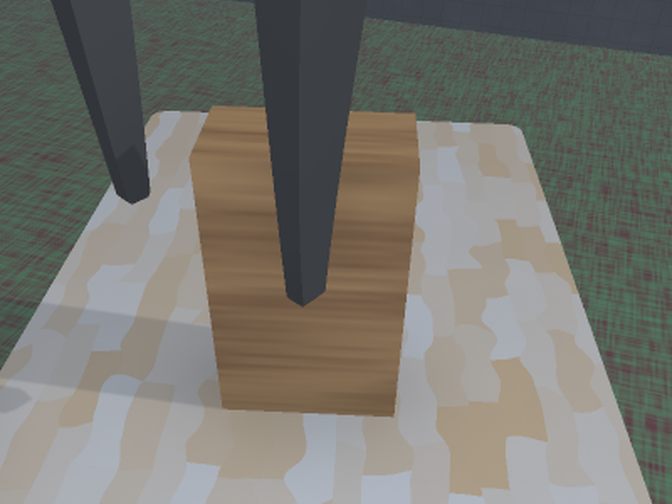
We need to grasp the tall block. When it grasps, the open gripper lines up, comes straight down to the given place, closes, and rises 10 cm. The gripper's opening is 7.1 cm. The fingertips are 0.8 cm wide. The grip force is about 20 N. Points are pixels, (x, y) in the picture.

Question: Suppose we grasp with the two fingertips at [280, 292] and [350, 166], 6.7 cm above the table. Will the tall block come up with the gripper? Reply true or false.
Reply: true
